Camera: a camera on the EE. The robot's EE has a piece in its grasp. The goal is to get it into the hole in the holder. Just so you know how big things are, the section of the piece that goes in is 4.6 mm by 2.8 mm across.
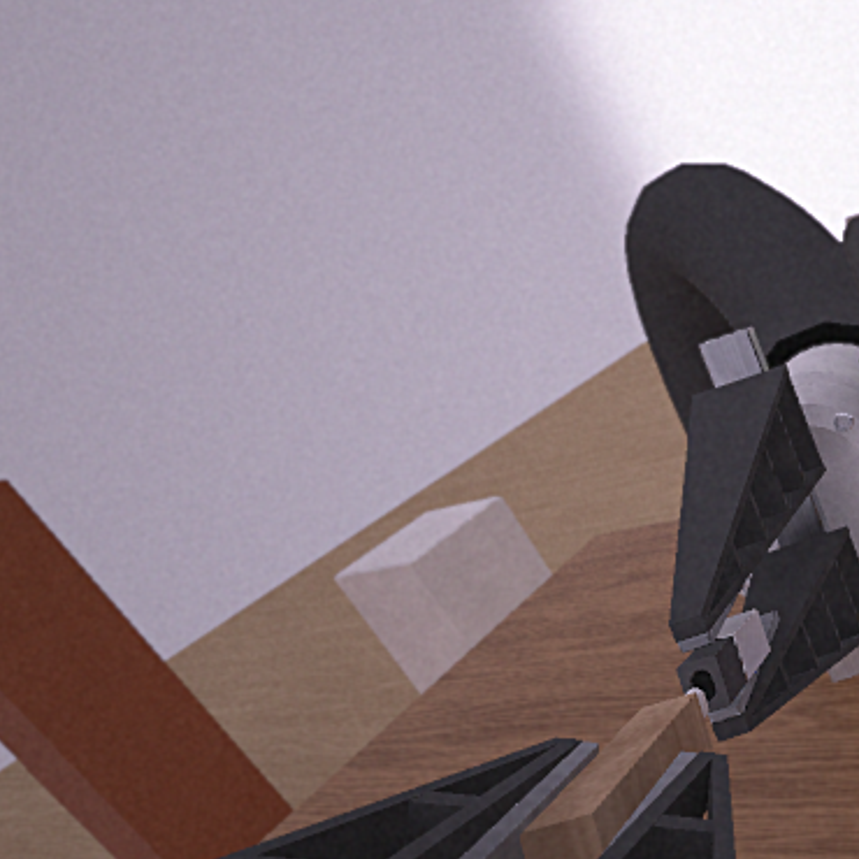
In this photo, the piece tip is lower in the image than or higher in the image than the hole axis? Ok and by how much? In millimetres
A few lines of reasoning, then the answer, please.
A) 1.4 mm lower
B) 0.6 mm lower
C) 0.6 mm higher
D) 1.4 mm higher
Tip at (697, 703), hole at (703, 686)
Gap along the axis ≈ 9.6 mm
Pushed straight in, it lands at (719, 677)
Its miss has a component of 9.1 px toward the top of the picture
Scale that way ≈ 6.49 px/mm
Offset = 9.1 / 6.49 = 1.4 mm
Final answer: D
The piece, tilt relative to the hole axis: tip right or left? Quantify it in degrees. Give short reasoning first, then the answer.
Tip at (697, 703)
30 mm back along its center line: (599, 821)
If it were straight, that would be at (599, 821)
The difference has a component of 0.0 px right
At about 9.26 px/mm, that's 0.0 / 9.26 = 0.0 mm
Its back end leans asin(0.0 / 30) = 0° that way
Final answer: 0°
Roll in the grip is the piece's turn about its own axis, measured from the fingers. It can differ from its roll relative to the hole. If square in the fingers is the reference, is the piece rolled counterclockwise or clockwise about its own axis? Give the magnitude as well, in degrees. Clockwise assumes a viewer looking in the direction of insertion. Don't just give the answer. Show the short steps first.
Across its tip, its midline runs from (693, 688) to (702, 719)
Square in the fingers, that would run from (699, 687) to (696, 719)
So it's rolled about 22° counterclockwise
Final answer: 22° counterclockwise
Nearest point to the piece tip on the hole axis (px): (680, 713)
